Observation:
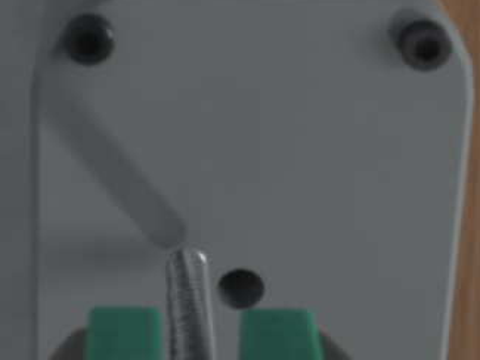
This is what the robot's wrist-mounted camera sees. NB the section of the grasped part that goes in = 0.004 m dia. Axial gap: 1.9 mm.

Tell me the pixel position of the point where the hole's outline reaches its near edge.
[238, 268]
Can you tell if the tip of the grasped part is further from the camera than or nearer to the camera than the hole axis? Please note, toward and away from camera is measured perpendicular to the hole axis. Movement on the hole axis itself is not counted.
nearer
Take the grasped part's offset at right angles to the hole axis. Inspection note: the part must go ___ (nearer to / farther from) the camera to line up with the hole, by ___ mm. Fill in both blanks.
Farther from, 4.8 mm
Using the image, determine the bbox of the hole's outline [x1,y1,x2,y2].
[216, 268, 264, 309]
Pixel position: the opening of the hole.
[240, 289]
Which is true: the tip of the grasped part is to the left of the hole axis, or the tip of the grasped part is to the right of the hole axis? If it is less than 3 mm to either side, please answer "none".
left
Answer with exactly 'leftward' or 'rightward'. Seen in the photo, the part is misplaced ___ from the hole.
leftward
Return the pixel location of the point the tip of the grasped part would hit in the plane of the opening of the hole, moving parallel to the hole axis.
[185, 252]
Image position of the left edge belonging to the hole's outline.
[216, 291]
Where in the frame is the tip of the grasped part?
[186, 264]
